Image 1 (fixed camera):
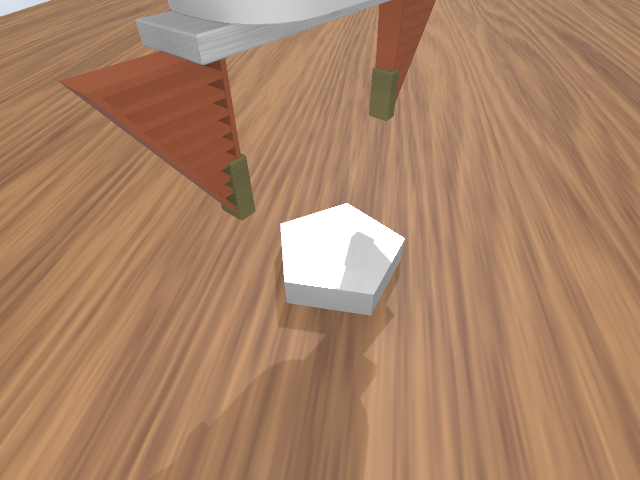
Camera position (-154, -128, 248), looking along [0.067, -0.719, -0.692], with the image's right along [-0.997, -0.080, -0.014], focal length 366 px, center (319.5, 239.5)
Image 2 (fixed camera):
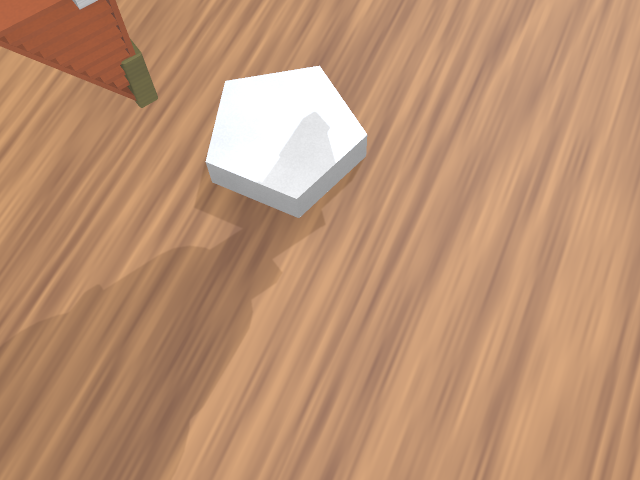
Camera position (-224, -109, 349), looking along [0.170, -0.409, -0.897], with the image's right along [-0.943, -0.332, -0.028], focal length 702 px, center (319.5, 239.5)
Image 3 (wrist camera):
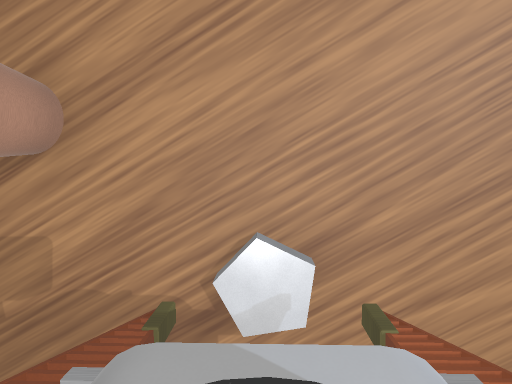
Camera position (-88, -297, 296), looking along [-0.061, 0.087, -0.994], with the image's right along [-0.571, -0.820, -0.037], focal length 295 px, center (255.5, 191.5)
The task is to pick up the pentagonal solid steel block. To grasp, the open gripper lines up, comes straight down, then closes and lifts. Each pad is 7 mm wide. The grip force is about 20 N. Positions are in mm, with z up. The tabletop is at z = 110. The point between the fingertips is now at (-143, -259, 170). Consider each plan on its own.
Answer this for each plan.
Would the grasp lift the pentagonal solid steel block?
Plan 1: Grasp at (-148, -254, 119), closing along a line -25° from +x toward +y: Yes.
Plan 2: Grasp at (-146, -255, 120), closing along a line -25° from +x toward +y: Yes.
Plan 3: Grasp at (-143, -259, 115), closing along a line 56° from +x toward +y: Yes.
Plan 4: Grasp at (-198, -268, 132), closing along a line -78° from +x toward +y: No.
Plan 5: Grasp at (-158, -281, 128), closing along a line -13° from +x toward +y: No.
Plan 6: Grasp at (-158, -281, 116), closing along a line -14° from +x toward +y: No.
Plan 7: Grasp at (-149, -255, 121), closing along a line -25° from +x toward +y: Yes.
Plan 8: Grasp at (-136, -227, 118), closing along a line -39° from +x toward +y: No.
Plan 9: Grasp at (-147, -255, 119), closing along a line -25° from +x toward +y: Yes.
